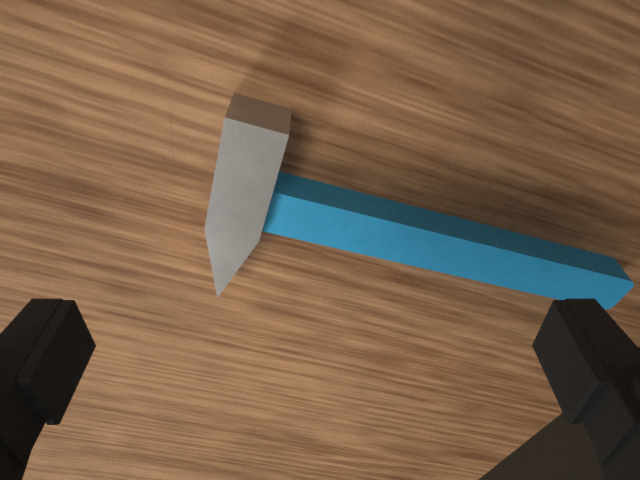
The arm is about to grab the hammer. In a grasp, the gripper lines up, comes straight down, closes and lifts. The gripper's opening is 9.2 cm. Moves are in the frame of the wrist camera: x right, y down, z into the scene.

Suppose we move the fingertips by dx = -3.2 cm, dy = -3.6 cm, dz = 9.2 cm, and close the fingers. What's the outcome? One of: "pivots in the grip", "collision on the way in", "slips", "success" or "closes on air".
closes on air

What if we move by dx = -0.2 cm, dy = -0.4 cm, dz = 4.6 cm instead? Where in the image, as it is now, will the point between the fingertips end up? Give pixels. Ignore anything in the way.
(308, 281)

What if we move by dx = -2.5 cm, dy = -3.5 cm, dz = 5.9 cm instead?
(242, 186)

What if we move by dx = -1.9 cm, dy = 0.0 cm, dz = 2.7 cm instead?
(242, 304)

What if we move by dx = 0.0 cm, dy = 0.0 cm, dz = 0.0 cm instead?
(315, 320)
